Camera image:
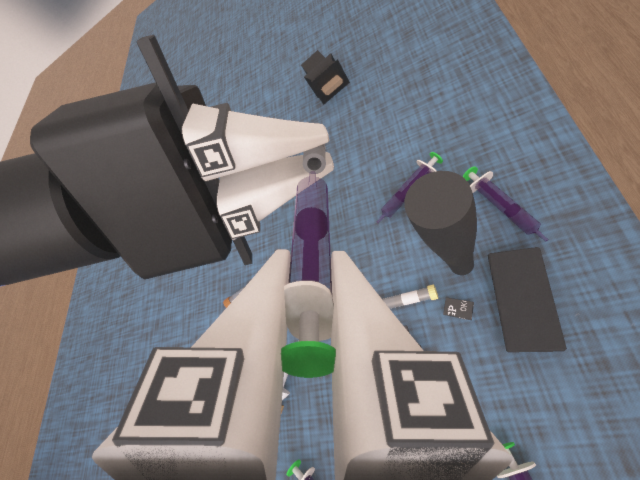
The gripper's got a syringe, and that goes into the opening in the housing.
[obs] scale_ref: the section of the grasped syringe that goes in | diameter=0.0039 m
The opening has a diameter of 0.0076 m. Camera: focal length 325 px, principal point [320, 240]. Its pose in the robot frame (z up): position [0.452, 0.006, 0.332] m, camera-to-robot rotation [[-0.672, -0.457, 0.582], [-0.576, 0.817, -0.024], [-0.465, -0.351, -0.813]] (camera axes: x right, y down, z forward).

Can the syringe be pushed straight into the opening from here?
Yes. It's lined up and straight, so push it straight in.
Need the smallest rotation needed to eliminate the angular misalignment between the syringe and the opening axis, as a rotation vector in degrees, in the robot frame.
[0, 0, 0]
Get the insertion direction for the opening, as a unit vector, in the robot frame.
[0.74, -0.56, -0.37]
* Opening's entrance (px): [314, 164]
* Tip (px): [312, 173]
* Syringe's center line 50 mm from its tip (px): [311, 241]
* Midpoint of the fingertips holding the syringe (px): [310, 264]
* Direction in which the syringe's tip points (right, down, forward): [-0.01, -0.67, 0.74]
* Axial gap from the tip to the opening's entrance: 11.5 mm
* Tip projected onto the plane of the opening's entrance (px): [312, 162]
